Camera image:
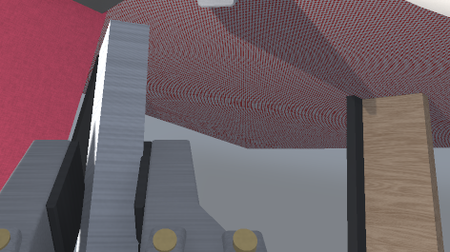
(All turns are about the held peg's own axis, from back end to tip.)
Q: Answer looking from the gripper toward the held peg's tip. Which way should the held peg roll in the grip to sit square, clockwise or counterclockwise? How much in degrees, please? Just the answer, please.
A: Counterclockwise, 18 degrees

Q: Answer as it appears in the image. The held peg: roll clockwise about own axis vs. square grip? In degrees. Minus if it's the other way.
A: 18

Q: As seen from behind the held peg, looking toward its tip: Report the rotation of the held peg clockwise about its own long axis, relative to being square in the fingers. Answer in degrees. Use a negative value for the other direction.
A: 18

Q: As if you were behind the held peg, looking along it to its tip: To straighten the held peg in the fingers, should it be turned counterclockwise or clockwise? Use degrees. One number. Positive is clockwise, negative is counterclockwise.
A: -18
